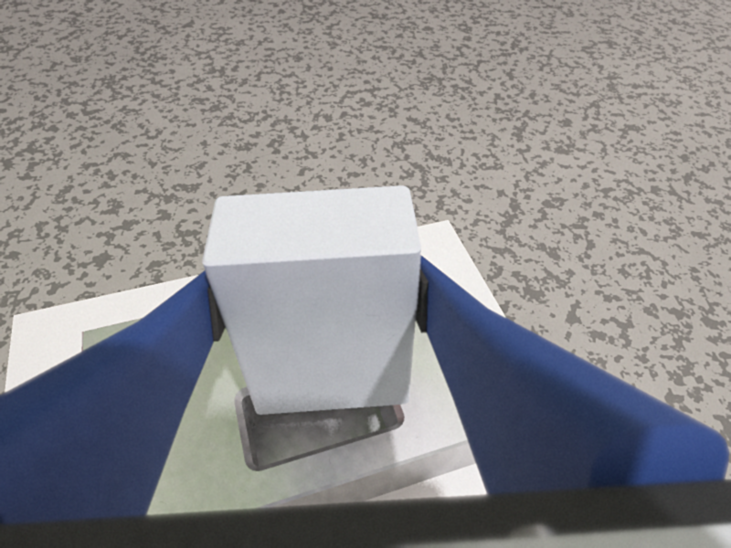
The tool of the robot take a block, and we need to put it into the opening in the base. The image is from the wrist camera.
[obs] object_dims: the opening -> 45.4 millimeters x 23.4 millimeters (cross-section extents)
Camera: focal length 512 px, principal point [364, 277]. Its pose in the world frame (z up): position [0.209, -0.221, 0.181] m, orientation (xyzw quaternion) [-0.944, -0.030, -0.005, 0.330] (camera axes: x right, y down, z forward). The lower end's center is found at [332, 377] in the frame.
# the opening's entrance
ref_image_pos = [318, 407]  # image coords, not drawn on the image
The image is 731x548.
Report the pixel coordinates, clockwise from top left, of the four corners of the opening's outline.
[239, 394], [375, 357], [400, 421], [253, 466]

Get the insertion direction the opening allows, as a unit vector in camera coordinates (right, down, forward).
[-0.03, 0.62, 0.78]

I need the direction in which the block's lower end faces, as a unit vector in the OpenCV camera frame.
[0.02, 0.69, 0.73]

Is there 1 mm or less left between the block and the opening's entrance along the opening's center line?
No

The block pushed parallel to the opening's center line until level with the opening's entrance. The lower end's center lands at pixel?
[332, 393]

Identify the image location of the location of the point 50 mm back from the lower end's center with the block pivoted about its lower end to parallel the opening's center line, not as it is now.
[327, 272]

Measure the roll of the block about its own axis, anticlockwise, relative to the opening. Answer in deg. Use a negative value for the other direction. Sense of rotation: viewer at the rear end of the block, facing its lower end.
-14

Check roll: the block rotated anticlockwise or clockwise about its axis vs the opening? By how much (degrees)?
Clockwise, 14°

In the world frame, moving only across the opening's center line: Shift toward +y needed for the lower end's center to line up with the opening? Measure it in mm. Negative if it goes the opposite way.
-5.0

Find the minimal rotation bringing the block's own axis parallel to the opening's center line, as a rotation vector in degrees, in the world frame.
[5, 3, 0]

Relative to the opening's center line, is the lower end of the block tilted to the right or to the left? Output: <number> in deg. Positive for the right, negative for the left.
2

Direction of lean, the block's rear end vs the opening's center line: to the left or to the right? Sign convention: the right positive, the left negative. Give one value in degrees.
-2

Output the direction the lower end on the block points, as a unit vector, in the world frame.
[0.06, -0.08, -1.00]

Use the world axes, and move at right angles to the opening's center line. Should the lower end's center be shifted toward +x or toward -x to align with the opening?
-x

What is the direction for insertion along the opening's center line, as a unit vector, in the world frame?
[0.00, 0.00, -1.00]

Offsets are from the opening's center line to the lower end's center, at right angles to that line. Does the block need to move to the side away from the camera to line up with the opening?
No

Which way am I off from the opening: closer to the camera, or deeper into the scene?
Deeper into the scene.

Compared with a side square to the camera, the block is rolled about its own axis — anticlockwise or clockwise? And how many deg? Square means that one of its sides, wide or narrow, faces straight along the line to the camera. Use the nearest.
Clockwise, 5°

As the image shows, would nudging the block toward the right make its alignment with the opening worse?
Yes

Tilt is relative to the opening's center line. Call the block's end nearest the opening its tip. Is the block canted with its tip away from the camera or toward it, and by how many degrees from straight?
Tip toward the camera, 5°

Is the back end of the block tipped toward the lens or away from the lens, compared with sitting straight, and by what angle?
Away from the lens, 5°
